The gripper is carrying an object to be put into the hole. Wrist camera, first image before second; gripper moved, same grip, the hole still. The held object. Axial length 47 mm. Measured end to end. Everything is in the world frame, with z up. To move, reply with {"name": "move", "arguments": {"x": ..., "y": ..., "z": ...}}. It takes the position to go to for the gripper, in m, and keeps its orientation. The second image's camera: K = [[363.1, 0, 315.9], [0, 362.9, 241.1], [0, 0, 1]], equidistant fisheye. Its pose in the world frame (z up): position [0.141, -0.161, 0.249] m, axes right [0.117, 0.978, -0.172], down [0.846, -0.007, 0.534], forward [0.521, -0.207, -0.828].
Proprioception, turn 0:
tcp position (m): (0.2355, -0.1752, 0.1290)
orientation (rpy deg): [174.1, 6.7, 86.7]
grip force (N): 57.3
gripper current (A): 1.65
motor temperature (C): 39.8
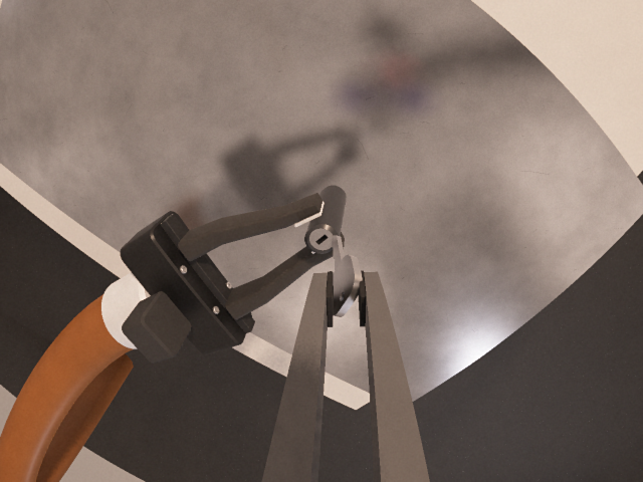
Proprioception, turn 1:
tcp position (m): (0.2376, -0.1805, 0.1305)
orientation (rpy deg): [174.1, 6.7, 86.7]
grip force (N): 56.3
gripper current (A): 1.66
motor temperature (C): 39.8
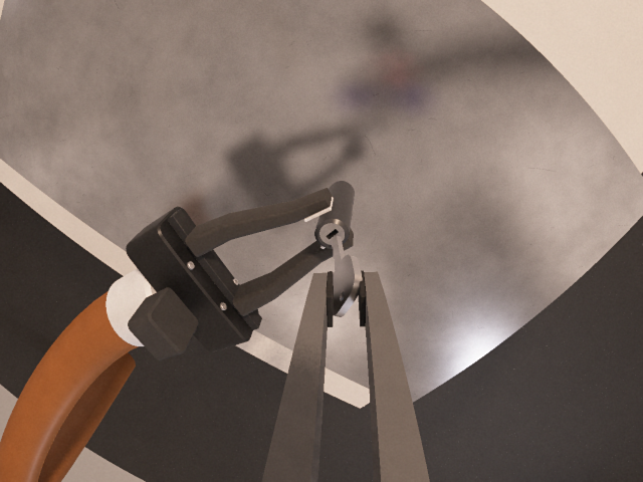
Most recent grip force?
56.3 N
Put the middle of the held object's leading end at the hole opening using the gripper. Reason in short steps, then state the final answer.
Now at (0.2376, -0.1805, 0.1305)
Move by (-0.0010, -0.0016, -0.0017)
x: 0.2376 - 0.0010 = 0.2366
y: -0.1805 - 0.0016 = -0.1821
z: 0.1305 - 0.0017 = 0.1288
=> {"name": "move", "arguments": {"x": 0.2366, "y": -0.1821, "z": 0.1288}}
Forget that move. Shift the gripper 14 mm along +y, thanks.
{"name": "move", "arguments": {"x": 0.2376, "y": -0.1665, "z": 0.1305}}
